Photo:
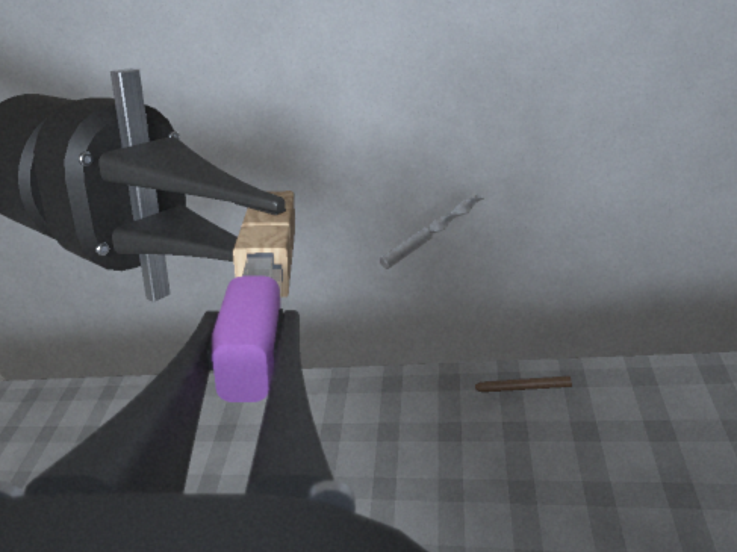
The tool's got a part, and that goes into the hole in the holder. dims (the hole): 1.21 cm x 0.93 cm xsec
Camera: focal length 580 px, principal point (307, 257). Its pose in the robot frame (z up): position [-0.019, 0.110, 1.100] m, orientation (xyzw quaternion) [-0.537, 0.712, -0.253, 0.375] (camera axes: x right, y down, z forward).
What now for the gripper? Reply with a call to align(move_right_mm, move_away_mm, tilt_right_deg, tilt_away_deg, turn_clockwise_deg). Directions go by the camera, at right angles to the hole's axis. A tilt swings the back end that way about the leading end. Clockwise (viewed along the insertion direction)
align(-0.1, -0.1, 0, 0, 0)
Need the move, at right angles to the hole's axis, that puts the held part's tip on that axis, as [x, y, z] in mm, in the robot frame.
[0.0, 0.0, 0.1]
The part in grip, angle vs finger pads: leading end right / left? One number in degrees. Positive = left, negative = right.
0
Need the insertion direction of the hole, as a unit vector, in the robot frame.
[0.97, -0.11, -0.22]
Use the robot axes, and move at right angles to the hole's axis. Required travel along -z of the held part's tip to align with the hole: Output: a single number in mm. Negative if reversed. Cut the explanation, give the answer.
-0.1
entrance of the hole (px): (261, 273)
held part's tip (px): (260, 277)
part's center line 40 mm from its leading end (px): (242, 367)
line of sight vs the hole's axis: 27°
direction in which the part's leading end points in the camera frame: [0.02, -0.42, 0.91]
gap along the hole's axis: 2.3 mm
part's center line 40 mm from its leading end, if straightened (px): (242, 367)
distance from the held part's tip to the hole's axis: 0.1 mm
